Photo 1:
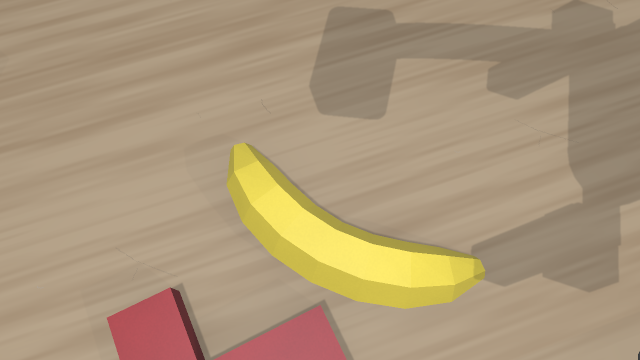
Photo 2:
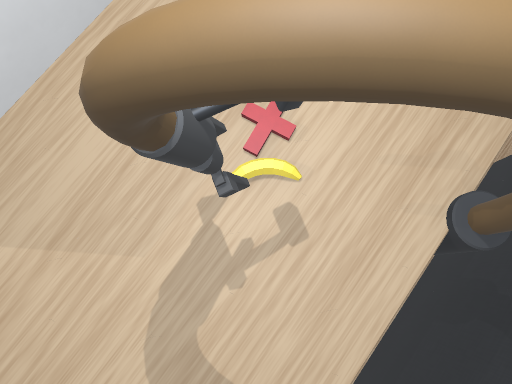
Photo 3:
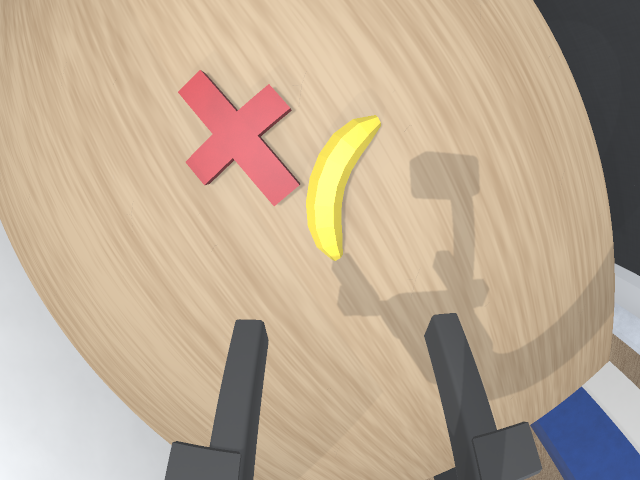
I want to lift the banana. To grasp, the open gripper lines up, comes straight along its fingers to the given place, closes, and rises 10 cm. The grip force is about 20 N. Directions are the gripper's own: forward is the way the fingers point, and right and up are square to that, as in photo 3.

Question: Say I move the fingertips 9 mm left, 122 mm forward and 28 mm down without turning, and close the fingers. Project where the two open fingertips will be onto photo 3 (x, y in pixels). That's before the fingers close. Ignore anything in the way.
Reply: [281, 222] and [364, 221]

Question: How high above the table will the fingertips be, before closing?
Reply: 6 mm

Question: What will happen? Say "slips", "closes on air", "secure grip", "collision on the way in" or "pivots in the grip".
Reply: secure grip
